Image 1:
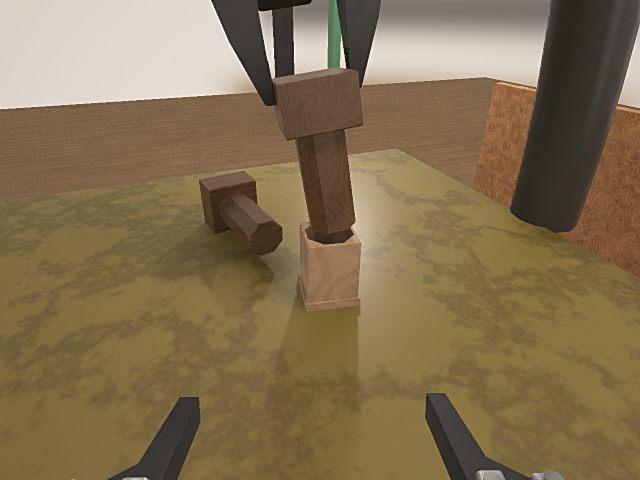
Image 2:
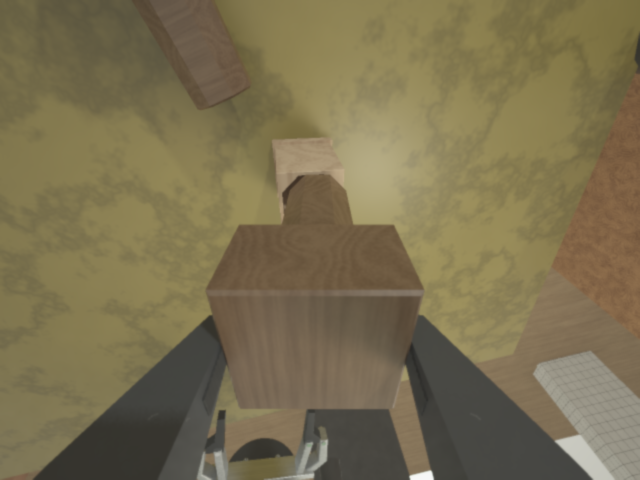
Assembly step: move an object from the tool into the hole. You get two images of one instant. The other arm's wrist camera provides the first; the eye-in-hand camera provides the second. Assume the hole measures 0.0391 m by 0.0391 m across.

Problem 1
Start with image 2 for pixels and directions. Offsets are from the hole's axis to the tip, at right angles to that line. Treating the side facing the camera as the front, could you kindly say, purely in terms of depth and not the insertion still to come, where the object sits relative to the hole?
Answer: In front of it

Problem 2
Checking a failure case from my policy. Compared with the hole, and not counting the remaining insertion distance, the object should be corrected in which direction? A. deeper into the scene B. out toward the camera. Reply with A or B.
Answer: A

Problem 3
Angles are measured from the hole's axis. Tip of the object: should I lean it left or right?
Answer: Left.

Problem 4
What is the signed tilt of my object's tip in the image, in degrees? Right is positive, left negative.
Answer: 7.0°

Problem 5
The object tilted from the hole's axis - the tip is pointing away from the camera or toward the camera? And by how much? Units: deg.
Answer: Away, 6.4 degrees
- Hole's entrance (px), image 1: (329,231)
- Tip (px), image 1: (332,224)
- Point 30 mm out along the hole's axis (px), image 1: (329,199)
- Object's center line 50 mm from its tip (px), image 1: (324,168)
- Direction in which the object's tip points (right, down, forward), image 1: [0.15, 0.88, 0.44]
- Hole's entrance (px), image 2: (311,201)
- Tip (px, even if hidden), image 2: (318,200)
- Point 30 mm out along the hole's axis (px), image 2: (317,225)
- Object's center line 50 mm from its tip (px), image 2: (317,240)
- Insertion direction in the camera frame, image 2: [-0.14, -0.59, 0.80]
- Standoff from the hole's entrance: 0.5 cm
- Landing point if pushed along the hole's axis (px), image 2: (317,197)
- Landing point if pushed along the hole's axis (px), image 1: (332,229)
